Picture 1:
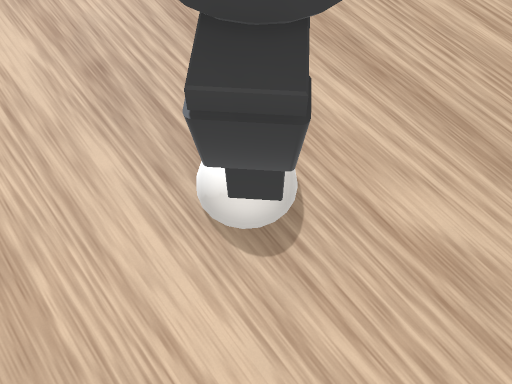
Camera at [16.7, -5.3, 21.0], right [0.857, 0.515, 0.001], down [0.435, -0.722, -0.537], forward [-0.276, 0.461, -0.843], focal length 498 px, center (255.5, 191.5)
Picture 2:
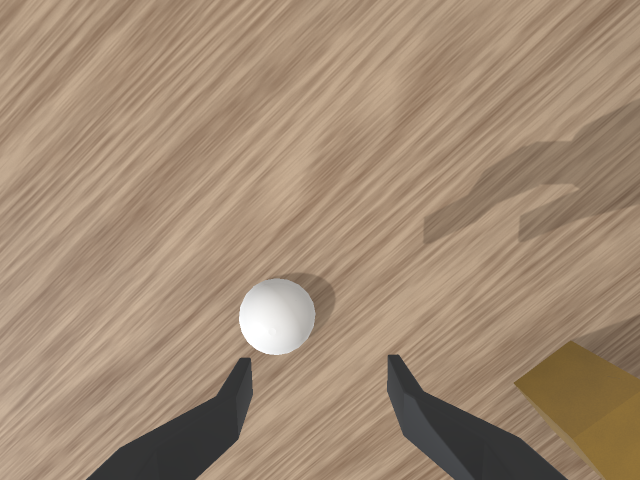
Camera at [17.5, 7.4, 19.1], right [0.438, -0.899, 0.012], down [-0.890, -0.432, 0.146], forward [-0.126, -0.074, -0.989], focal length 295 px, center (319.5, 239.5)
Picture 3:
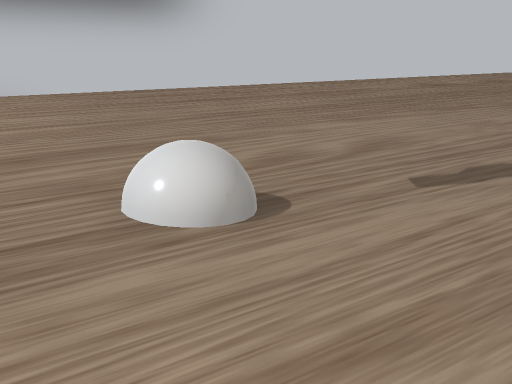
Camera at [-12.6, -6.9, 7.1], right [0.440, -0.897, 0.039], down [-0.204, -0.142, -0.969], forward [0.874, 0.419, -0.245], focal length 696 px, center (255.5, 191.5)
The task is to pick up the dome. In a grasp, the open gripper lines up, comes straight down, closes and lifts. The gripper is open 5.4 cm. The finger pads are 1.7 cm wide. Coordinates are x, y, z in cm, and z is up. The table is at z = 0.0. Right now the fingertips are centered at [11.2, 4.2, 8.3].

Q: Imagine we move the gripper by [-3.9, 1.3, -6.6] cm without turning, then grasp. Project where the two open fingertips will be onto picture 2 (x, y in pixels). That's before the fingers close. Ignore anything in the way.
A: [231, 356] and [316, 354]

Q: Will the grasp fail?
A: Yes

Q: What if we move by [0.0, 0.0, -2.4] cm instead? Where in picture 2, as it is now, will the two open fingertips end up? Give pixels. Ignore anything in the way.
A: [263, 346] and [375, 343]

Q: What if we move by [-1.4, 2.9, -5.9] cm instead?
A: [219, 317] and [310, 315]
